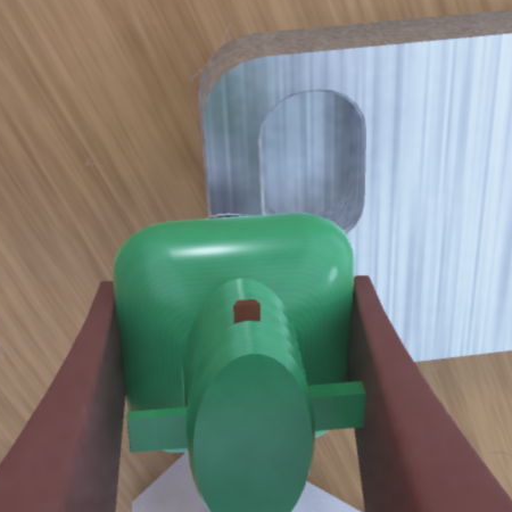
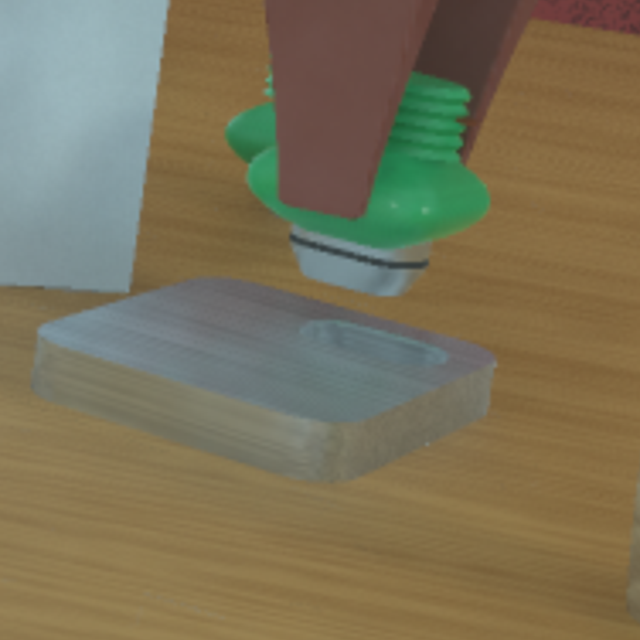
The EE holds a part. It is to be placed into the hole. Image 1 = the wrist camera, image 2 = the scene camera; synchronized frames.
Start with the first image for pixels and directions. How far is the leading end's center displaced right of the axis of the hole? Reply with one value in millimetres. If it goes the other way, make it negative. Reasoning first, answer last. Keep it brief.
Leading end at (225, 267), hole at (313, 172)
Gap along the axis ≈ 5.5 mm
Pushed straight in, it lands at (221, 248)
Its miss has a component of 108.3 px left
Scale that way ≈ 6.33 px/mm
Offset = 108.3 / 6.33 = 17.1 mm
Final answer: -17.1
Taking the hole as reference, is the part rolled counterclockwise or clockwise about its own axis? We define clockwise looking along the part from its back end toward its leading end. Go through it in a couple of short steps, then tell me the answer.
Across its leading end, its midline runs from (189, 269) to (261, 264)
Matched to the hole, that would run from (189, 270) to (261, 263)
So it's rolled about 2° clockwise
Final answer: clockwise
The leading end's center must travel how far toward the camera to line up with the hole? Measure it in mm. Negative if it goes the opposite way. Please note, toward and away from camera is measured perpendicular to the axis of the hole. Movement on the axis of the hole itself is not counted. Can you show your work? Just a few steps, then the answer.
The first image: leading end at (225, 267), hole at (313, 172)
The second image: leading end at (353, 282), hole at (372, 342)
Let g be the gap along the axis, d the offset away from the first image's camera, and s the offset to the right in the first image
s ≈ -17.1 mm
In the first image it looks 8.7 mm out along the axis: 0.51 g + 0.86 d + 0.1 s = 8.7
In the second image it looks 10.2 mm out along the axis: 0.96 g + 0.06 d - 0.26 s = 10.2
Solving: g = 5.4 mm, d = 8.9 mm
Final answer: 8.9
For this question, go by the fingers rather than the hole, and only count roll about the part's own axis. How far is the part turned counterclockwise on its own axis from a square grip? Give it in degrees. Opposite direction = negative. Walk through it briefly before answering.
Across its leading end, its midline runs from (189, 269) to (261, 264)
Square in the fingers, that would run from (189, 269) to (261, 264)
So it's rolled about 0°
Final answer: 0
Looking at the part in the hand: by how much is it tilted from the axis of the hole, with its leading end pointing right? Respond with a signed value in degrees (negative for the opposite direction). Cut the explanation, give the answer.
1
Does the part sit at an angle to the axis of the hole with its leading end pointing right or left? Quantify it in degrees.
right, 1°
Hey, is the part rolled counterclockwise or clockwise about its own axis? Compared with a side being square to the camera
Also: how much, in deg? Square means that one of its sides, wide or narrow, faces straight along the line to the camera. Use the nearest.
clockwise, 6°
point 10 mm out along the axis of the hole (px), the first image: (325, 204)
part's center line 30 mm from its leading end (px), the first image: (245, 401)
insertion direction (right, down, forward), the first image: [-0.12, -0.51, 0.85]
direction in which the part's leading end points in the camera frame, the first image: [-0.10, -0.52, 0.85]
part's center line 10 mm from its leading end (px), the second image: (362, 228)
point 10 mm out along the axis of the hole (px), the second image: (381, 287)
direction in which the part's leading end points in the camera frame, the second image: [-0.13, 0.96, 0.24]
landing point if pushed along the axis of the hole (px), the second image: (349, 310)
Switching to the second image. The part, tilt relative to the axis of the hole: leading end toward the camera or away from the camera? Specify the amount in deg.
toward, 1°
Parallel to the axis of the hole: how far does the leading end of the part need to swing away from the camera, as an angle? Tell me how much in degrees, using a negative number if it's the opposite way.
1
